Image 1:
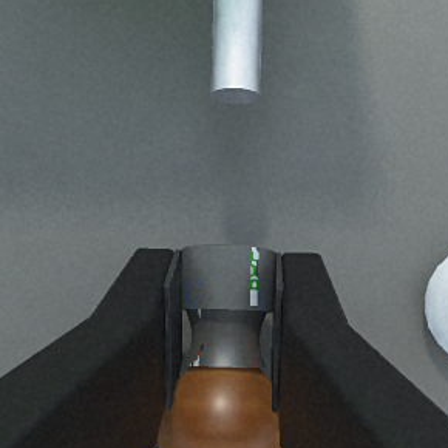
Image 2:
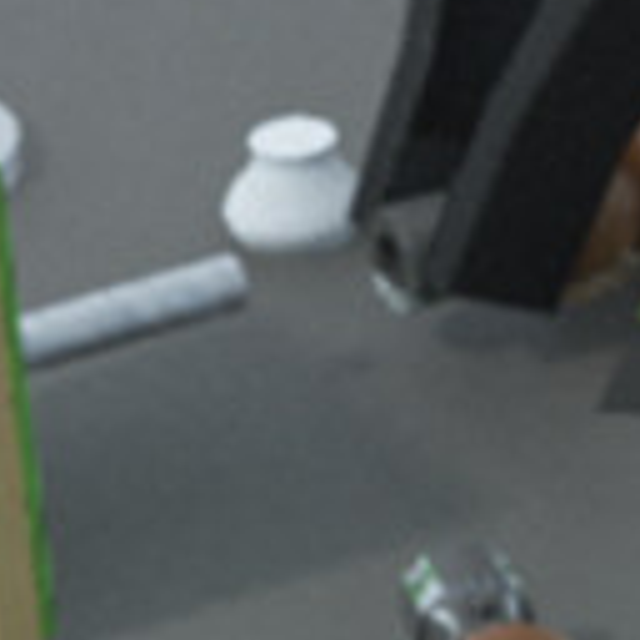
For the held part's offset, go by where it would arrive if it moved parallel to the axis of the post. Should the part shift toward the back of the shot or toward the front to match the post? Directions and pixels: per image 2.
Toward the front
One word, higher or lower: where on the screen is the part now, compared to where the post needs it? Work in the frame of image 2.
lower
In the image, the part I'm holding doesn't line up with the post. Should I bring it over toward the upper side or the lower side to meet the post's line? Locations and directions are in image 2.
upper
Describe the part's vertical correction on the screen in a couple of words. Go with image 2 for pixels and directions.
Move it up
